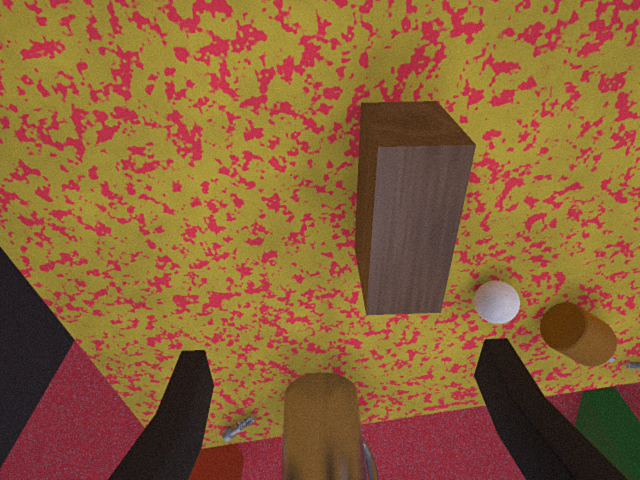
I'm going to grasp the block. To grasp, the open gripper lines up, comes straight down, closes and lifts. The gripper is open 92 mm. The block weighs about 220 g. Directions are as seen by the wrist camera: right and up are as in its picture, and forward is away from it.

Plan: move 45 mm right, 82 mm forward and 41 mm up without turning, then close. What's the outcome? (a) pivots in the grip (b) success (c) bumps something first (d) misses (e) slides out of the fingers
d
